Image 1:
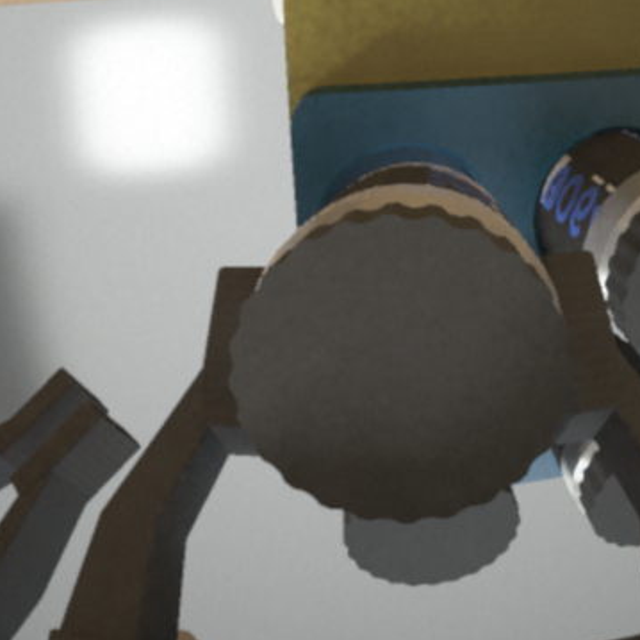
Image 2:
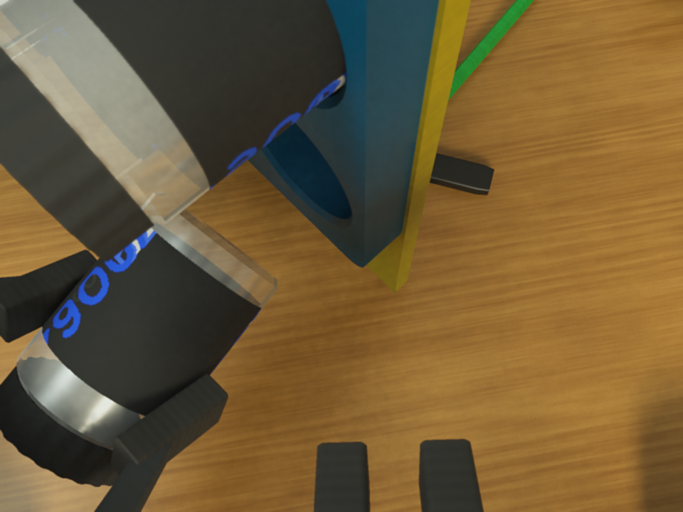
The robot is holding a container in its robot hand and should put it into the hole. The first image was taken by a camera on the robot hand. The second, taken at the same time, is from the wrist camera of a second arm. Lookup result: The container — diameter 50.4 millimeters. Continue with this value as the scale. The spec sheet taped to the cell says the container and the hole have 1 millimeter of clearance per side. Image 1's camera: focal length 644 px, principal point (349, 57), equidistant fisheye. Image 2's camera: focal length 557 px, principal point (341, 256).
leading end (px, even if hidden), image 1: (414, 259)
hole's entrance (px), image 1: (407, 230)
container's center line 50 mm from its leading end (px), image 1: (407, 319)
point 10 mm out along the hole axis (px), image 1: (410, 242)
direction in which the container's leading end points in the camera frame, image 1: [0.12, 0.09, 0.99]
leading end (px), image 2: (221, 236)
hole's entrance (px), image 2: (294, 162)
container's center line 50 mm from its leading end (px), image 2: (123, 358)
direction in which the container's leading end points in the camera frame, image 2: [0.61, -0.79, 0.09]
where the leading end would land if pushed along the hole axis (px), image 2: (299, 172)
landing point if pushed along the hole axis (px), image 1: (401, 216)

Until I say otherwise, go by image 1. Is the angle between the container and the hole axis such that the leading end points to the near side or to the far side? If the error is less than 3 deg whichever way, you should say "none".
far side

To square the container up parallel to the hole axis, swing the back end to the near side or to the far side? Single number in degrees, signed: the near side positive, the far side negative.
-12.3

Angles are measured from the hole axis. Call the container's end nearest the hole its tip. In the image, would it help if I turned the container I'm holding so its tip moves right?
No

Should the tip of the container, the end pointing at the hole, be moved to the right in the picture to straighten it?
No

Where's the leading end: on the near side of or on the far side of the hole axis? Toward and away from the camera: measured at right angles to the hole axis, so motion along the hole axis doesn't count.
near side

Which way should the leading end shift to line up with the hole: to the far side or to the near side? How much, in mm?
far side, 5.1 mm
